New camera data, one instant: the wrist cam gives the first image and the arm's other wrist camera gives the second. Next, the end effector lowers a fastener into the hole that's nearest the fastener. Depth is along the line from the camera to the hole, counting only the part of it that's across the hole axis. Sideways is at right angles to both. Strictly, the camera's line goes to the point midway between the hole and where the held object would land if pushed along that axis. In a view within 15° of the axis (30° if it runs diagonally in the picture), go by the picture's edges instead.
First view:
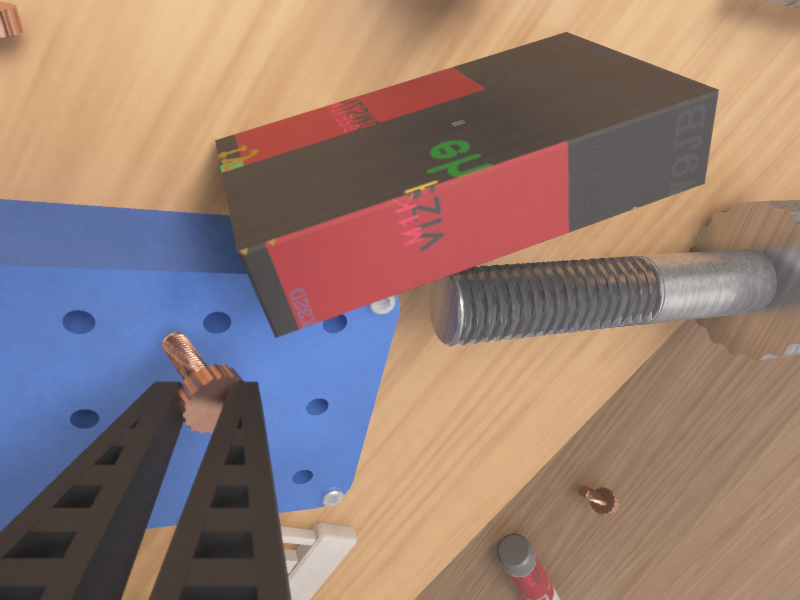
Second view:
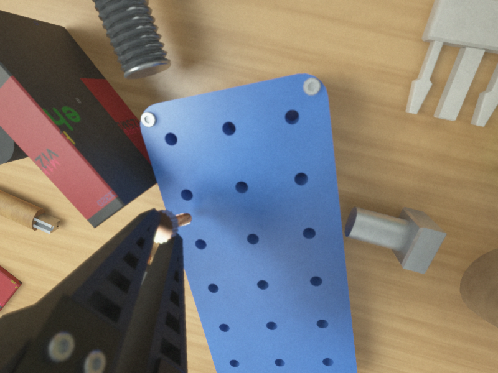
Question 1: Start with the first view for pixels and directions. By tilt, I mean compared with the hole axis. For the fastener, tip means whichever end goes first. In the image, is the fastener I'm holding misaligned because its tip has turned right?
No

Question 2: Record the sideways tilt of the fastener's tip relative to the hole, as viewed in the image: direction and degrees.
Left, 19°

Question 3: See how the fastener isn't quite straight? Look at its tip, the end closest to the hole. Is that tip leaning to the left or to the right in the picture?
Left

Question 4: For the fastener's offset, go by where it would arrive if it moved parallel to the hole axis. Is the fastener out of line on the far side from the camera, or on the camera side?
On the camera side, 0.7 mm.

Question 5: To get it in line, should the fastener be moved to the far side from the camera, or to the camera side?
To the far side from the camera, 0.7 mm.

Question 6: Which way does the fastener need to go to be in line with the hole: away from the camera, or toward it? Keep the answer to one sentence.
It needs to go away from the camera.

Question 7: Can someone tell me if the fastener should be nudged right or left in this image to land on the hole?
It should be nudged right.

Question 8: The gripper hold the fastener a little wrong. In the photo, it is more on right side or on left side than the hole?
Left side

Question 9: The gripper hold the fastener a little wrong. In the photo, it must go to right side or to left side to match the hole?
Right side
